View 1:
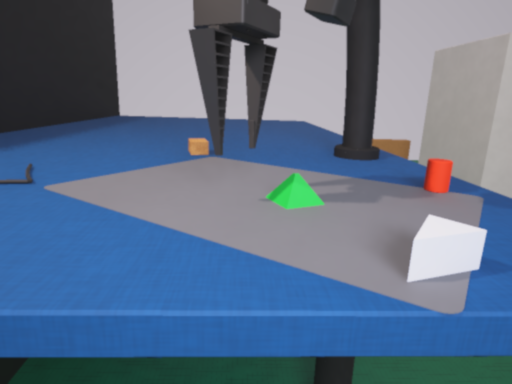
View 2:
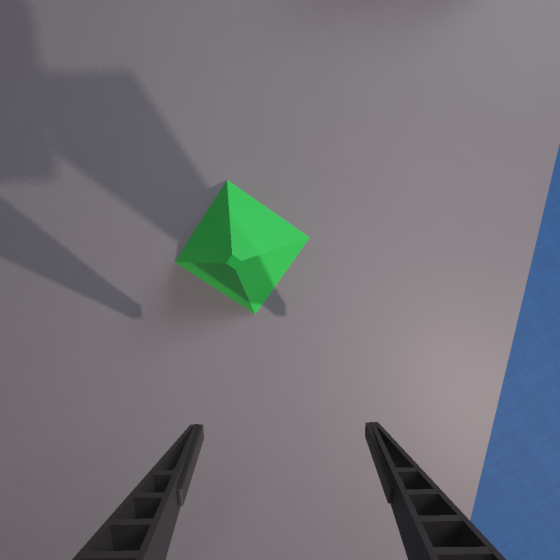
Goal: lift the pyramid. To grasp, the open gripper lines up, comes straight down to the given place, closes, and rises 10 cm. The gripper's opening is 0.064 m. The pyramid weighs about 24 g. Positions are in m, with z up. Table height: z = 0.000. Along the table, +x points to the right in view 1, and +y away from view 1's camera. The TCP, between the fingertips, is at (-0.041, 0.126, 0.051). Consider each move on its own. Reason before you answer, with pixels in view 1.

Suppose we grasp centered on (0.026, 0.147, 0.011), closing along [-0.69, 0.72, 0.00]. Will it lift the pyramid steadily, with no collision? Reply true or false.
Open fingertips: (273, 179) and (314, 189)
Their height above the table: 0.011 m
Way in: clear.
Between the pads: nothing. They close 0.001 m to the side of it.
Answer: false

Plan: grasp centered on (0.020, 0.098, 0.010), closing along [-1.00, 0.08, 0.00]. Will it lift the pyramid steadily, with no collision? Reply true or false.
Open fingertips: (262, 193) and (322, 196)
Their height above the table: 0.010 m
Way in: clear.
The fingers overlap it by 0.012 m from their tips.
They meet a corner or a slope.
That's too steep for friction to hold.
Answer: false

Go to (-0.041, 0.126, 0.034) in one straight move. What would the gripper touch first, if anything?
Path of the gripper's tip: (236, 151) to (236, 166)
Height above the table: 0.051 m to 0.034 m
Nothing is in the way.
Answer: Nothing
